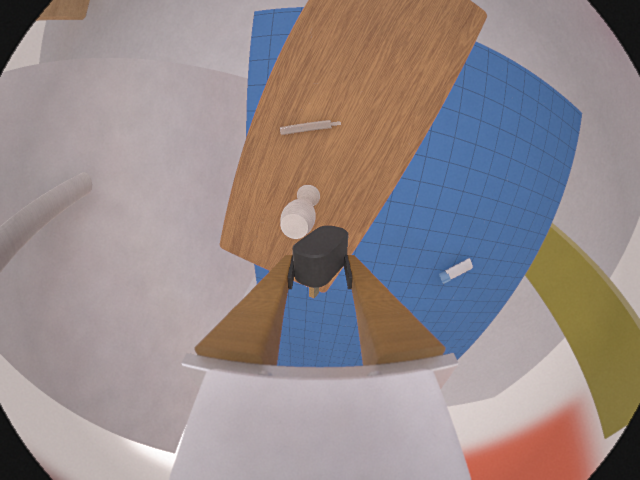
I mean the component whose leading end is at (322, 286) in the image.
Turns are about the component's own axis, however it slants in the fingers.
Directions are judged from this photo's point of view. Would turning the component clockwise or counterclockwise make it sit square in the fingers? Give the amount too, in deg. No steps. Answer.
Counterclockwise, 31°

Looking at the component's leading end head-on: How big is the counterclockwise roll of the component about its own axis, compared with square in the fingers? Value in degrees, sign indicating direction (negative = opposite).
31
